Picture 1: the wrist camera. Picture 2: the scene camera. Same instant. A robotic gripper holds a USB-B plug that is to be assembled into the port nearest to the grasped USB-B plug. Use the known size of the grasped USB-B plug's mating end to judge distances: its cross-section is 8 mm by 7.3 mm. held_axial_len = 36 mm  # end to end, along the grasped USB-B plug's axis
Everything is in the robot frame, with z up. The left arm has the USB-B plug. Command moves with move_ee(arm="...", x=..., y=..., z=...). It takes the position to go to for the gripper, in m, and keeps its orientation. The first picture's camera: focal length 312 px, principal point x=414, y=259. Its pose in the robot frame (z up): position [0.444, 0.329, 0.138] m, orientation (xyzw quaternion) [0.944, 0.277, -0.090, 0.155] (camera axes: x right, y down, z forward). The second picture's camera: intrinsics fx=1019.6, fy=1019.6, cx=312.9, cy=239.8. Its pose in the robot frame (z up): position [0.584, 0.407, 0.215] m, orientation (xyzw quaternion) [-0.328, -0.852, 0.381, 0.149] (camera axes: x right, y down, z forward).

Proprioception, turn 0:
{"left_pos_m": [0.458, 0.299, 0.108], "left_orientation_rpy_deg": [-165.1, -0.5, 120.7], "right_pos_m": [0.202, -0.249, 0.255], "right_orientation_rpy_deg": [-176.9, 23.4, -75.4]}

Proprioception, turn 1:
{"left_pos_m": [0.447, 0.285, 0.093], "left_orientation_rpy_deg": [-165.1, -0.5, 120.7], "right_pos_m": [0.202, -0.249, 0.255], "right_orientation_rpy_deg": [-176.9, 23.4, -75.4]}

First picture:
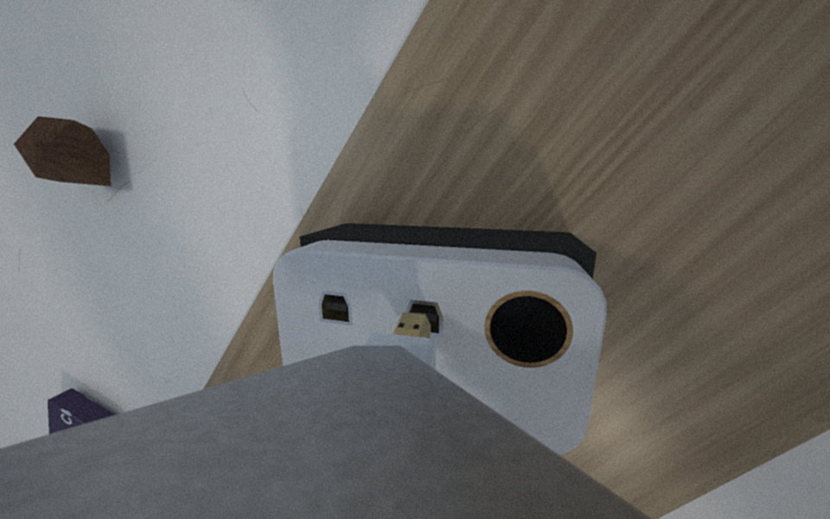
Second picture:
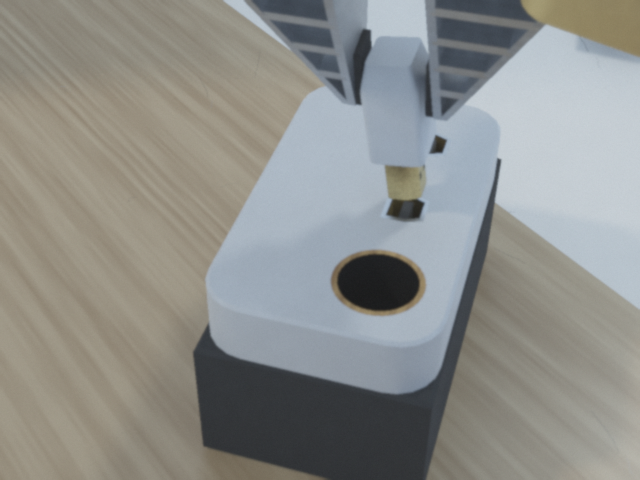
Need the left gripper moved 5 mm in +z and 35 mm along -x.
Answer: move_ee(arm="left", x=0.412, y=0.285, z=0.098)
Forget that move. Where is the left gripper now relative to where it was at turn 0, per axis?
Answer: [-0.011, -0.014, -0.015]
